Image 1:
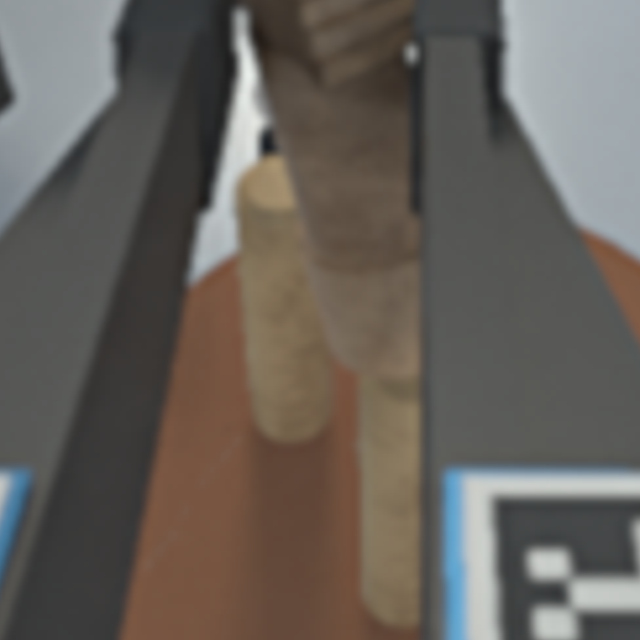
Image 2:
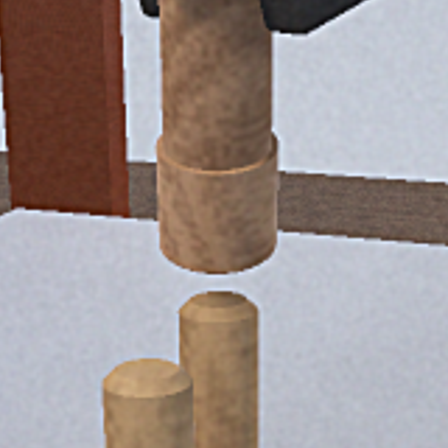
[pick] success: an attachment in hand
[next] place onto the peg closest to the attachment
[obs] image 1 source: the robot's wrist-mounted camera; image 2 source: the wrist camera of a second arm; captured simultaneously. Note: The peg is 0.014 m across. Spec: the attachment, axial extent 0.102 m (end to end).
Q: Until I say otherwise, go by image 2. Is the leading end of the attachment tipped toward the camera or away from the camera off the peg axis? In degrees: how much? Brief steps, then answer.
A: If it were straight, the attachment would be seen about 76° from end-on
It's seen about 60° from end-on
Its top leans 76 - 60 = 16° toward the camera, so its leading end points away from the camera
Answer: away, 16 degrees
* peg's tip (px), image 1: [412, 371]
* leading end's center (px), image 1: [403, 320]
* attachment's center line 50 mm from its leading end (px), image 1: [318, 8]
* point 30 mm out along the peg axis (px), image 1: [417, 233]
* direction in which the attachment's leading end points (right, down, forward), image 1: [0.16, 0.83, 0.53]
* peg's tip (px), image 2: [218, 299]
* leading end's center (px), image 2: [218, 244]
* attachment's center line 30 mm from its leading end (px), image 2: [216, 75]
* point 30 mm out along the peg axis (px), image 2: [215, 122]
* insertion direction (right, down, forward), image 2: [0.02, 0.89, 0.45]
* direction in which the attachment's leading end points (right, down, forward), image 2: [0.02, 0.74, 0.68]
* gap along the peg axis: 10.2 mm
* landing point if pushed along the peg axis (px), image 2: [218, 302]
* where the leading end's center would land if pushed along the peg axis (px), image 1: [402, 364]

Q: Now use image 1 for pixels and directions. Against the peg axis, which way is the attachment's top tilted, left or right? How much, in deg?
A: left, 12 degrees

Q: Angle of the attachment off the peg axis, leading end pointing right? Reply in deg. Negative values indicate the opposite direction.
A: 12
